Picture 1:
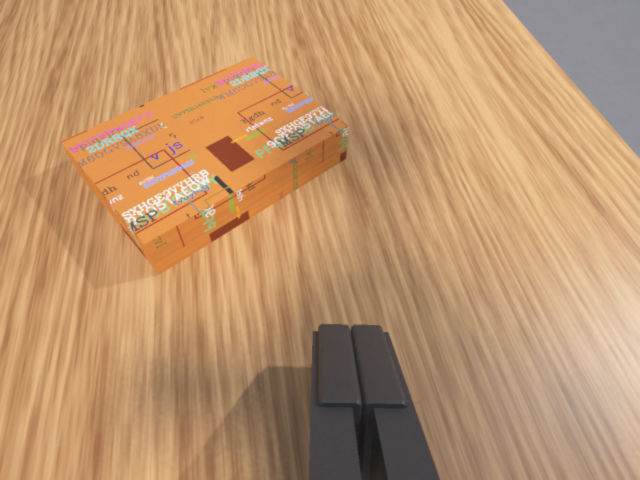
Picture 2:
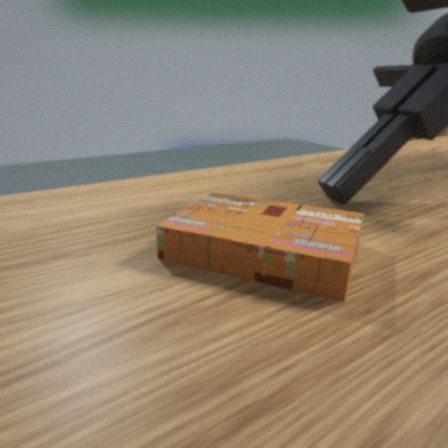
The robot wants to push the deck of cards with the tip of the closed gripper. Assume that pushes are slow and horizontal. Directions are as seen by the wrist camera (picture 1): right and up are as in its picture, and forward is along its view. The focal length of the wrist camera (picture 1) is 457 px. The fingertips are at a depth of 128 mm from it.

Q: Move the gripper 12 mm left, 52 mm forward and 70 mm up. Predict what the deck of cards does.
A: It slides, and turns counterclockwise by about 20° (seen from above).
